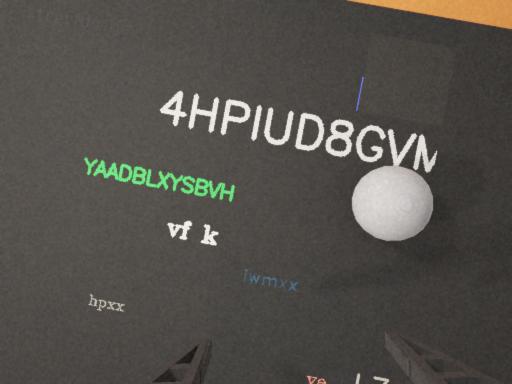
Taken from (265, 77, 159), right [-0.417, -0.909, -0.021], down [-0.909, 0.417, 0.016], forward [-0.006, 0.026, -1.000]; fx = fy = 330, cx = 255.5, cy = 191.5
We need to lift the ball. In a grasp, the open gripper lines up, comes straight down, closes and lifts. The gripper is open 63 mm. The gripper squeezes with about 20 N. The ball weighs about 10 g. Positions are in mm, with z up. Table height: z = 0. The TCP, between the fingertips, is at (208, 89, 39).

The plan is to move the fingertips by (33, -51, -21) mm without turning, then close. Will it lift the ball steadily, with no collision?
Yes

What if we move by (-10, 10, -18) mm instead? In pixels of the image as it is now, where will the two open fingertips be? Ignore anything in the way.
(206, 357) and (357, 351)

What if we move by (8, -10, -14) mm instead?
(232, 301) and (387, 295)

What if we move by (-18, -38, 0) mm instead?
(326, 349) and (502, 342)

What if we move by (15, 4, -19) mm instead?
(195, 295) and (343, 288)
